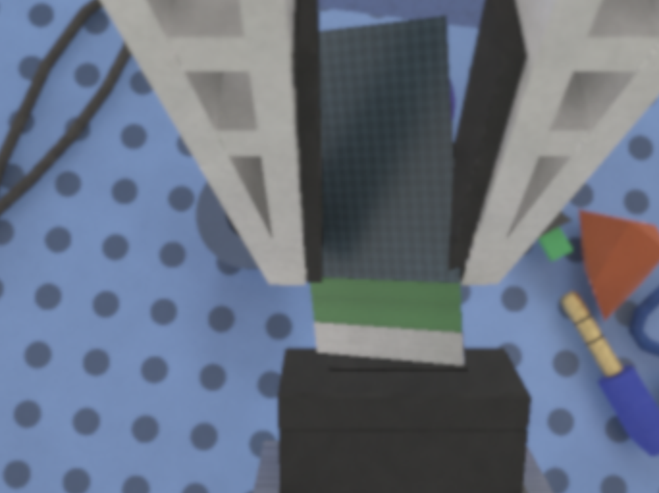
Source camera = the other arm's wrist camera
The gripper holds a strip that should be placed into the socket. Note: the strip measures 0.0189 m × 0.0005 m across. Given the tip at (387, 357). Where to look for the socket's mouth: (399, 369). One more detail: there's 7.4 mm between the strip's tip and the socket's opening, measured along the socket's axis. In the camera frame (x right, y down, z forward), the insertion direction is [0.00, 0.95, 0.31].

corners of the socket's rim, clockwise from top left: (329, 367), (468, 367), (469, 371), (329, 371)
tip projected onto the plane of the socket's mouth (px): (386, 411)
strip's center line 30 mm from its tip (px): (366, 106)
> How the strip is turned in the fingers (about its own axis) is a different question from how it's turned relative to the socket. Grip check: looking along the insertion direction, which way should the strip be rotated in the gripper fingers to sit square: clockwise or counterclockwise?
Counterclockwise
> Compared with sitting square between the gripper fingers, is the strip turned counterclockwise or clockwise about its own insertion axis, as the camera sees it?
Clockwise
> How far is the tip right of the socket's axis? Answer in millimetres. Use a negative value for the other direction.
-1.6
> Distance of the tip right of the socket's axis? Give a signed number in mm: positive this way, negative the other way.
-1.6
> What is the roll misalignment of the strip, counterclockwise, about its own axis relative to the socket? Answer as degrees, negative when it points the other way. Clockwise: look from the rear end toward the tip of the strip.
-24
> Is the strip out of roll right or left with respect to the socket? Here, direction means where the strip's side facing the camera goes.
left
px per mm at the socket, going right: 7.1
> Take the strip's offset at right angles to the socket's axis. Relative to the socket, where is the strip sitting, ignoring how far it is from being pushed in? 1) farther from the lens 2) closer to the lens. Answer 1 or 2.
2
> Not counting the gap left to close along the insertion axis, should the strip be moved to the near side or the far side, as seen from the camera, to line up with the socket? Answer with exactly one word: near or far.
far
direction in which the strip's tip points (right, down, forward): [0.10, 0.95, 0.29]
